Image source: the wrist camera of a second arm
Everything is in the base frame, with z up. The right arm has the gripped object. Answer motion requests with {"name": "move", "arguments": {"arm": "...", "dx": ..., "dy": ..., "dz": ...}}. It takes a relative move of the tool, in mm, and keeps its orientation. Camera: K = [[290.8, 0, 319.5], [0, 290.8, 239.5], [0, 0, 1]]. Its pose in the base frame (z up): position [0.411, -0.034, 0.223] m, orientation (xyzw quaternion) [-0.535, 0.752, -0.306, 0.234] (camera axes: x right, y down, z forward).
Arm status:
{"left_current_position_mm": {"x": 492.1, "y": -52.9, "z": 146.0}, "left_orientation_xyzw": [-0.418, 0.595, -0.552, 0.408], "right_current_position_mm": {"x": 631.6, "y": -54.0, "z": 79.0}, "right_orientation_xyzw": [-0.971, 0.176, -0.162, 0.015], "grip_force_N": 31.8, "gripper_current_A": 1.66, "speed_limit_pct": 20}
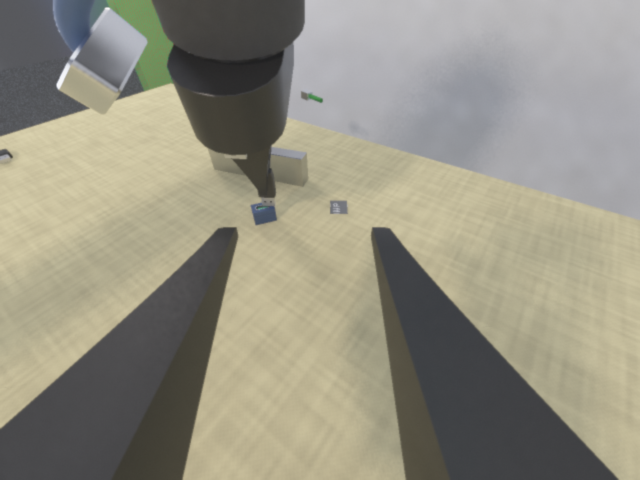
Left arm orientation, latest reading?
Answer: [-0.418, 0.595, -0.552, 0.408]
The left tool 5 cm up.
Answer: {"name": "move", "arguments": {"arm": "left", "dx": 0.0, "dy": 0.0, "dz": 50.0}}
